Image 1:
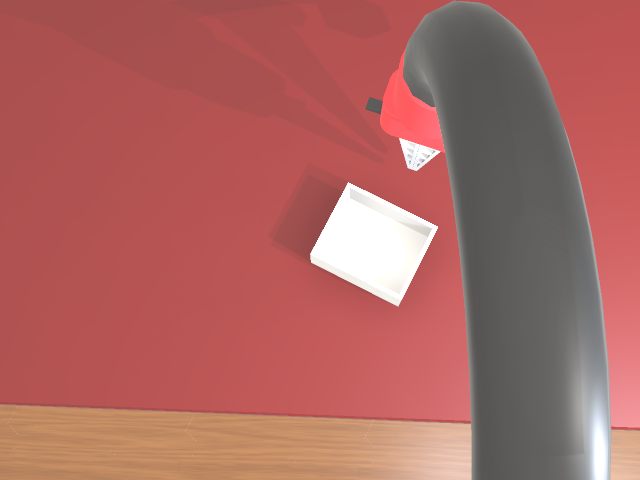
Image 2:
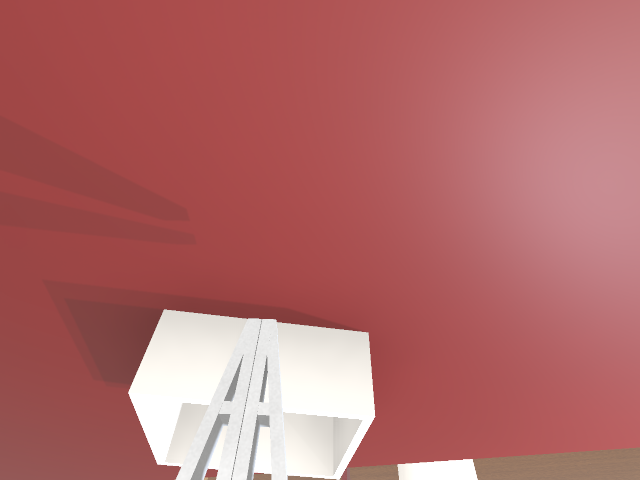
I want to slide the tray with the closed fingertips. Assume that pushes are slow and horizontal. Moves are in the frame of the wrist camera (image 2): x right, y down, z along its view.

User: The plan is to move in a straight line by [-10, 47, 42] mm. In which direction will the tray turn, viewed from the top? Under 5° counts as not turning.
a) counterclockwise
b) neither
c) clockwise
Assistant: b
